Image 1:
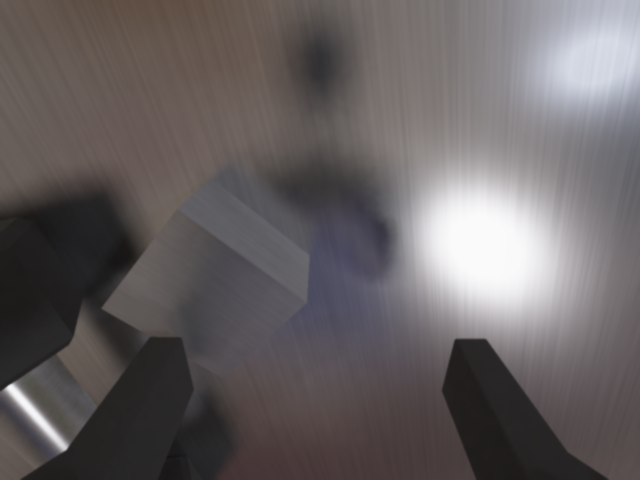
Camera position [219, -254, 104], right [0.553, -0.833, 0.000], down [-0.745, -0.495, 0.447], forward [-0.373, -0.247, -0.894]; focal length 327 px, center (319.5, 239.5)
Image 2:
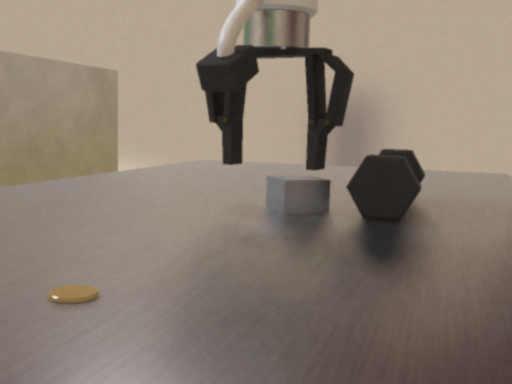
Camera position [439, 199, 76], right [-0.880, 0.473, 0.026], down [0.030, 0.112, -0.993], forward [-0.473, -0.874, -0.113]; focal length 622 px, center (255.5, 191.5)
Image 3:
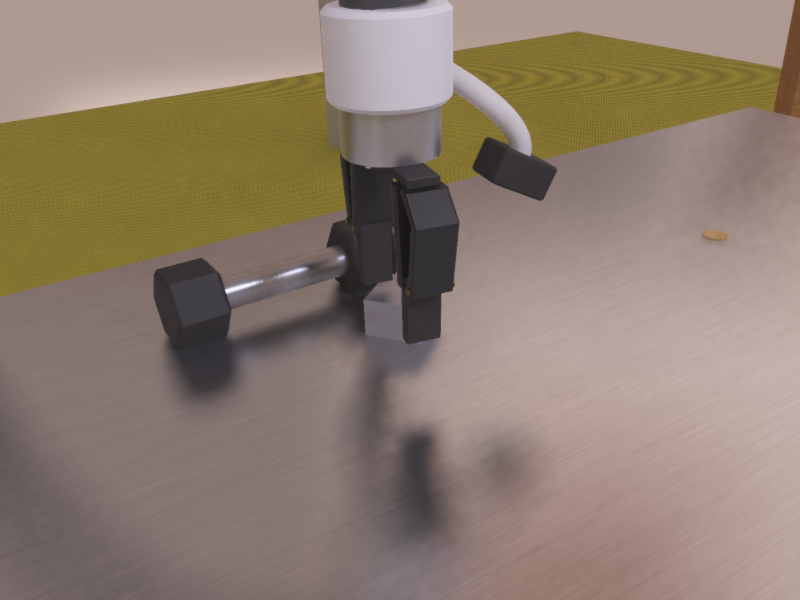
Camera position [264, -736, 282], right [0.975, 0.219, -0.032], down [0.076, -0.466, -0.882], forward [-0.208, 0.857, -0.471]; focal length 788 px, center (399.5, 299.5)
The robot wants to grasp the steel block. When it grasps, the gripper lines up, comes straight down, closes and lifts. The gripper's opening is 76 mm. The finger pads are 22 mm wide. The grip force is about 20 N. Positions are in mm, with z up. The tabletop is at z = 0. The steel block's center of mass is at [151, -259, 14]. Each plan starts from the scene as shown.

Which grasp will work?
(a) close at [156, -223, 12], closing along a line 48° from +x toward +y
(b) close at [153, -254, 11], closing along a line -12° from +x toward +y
(b)

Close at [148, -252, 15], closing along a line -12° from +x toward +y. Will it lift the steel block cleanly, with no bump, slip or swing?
Yes

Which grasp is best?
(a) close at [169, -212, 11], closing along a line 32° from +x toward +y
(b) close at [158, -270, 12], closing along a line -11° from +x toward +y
(b)
